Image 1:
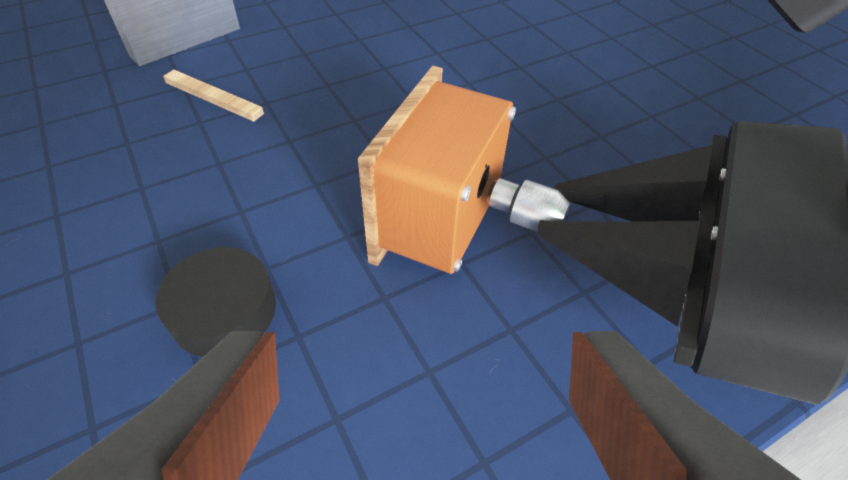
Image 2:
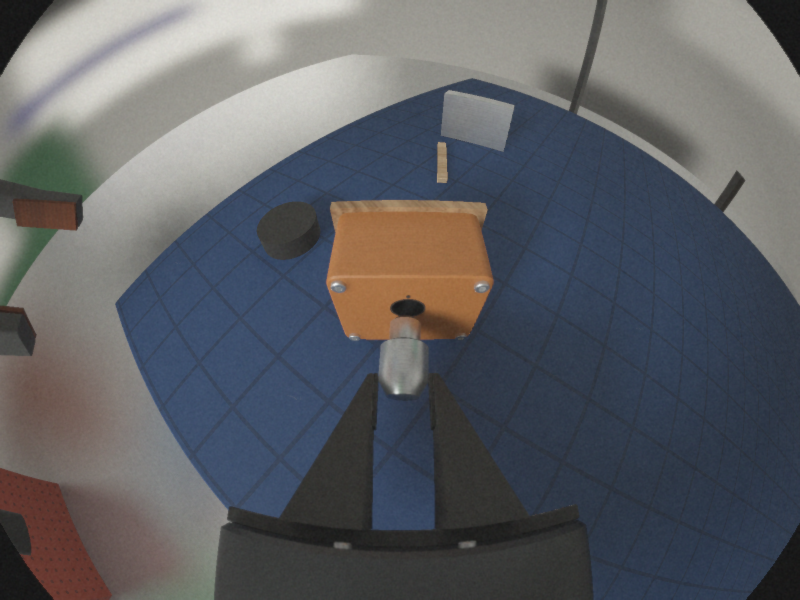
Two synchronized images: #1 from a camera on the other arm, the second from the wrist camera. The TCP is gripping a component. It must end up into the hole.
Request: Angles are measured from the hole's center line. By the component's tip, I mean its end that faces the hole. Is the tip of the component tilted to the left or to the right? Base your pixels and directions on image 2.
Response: The tip is tilted to the right.
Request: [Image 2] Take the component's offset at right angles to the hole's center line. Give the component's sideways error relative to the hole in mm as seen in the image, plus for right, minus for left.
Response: -1.1 mm
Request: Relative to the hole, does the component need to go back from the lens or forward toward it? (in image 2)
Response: Forward toward the lens, 3.1 mm.
